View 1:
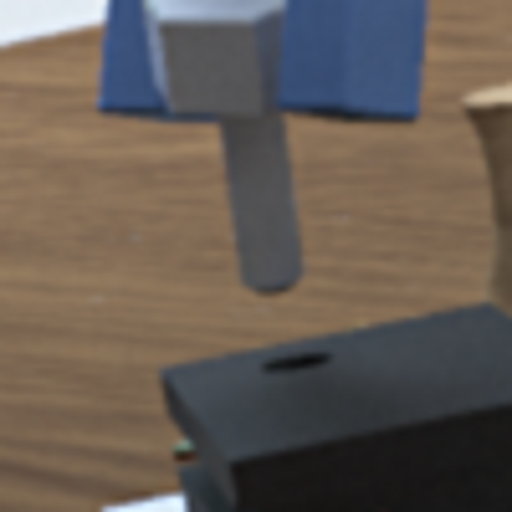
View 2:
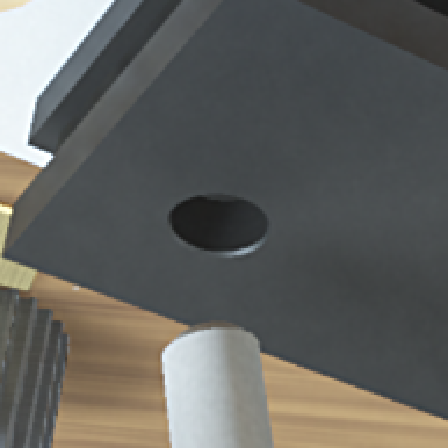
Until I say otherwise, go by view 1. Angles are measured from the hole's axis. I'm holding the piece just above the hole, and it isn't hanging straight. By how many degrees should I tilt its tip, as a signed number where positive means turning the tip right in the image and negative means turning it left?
2°
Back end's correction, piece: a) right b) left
b
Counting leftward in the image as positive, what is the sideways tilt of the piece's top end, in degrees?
-2°
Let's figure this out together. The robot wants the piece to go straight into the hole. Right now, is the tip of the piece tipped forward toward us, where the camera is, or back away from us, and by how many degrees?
Back away from us, 13 degrees.
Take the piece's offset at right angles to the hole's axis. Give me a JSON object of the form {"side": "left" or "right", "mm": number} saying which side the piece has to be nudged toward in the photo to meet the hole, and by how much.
{"side": "right", "mm": 1.2}
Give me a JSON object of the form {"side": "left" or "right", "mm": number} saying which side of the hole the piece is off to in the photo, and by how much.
{"side": "left", "mm": 1.2}
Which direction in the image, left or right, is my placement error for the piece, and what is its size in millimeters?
Left, 1.2 mm
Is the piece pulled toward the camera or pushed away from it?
pulled
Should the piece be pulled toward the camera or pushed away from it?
pushed
